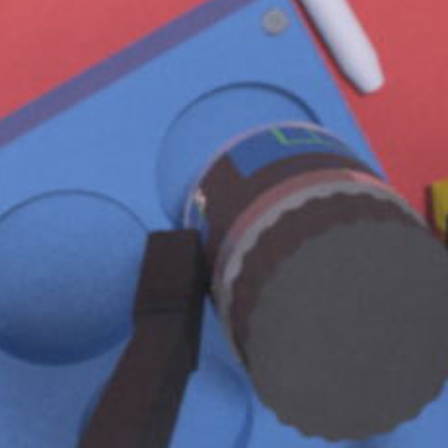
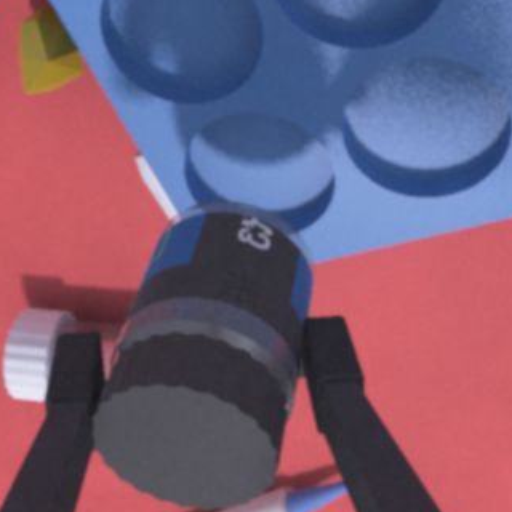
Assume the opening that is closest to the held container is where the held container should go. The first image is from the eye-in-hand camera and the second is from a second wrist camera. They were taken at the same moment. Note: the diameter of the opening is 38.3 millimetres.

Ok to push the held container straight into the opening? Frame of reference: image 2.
No. Shift the held container 1 mm towards the camera. Then guide it straight in.
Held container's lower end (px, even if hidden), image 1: [277, 210]
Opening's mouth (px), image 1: [245, 168]
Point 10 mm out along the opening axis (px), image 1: [255, 183]
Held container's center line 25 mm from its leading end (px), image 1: [313, 261]
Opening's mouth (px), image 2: [258, 178]
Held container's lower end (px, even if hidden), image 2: [236, 259]
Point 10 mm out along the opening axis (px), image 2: [251, 202]
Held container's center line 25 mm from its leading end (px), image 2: [213, 341]
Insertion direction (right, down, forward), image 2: [0.19, -0.56, 0.81]
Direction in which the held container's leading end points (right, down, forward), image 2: [0.19, -0.56, 0.81]
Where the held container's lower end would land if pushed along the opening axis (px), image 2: [258, 182]
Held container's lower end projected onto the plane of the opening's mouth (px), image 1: [245, 163]
